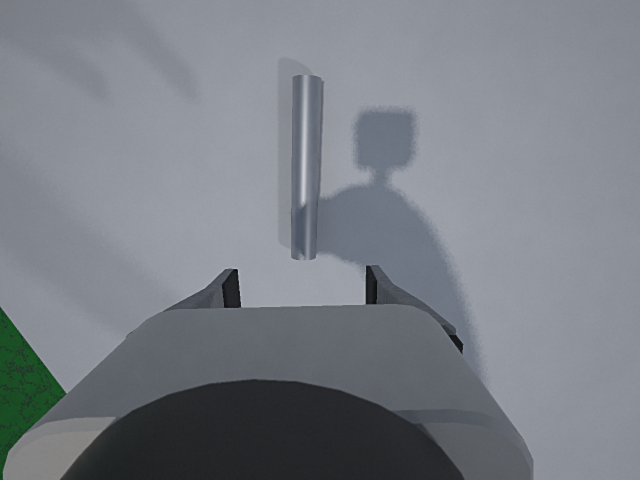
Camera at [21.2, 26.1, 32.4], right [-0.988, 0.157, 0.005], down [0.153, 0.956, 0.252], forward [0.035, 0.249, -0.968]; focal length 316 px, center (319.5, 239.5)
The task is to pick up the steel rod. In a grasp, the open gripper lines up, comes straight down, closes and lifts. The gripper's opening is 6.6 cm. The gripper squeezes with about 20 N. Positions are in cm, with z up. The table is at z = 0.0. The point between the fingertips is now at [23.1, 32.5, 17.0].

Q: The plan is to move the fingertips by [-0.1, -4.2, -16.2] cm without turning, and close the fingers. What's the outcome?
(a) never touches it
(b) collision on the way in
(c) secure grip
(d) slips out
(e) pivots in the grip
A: c

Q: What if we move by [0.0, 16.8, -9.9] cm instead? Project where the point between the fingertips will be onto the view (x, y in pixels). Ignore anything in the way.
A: [337, 407]

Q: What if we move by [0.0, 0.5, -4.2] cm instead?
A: [306, 268]

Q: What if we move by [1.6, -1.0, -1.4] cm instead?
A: [272, 265]

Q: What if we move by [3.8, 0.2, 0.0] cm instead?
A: [233, 301]

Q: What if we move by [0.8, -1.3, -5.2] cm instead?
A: [291, 240]

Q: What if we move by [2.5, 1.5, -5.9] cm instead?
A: [275, 279]

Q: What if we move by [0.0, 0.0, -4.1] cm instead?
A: [305, 262]

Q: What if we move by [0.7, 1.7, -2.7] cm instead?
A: [299, 297]
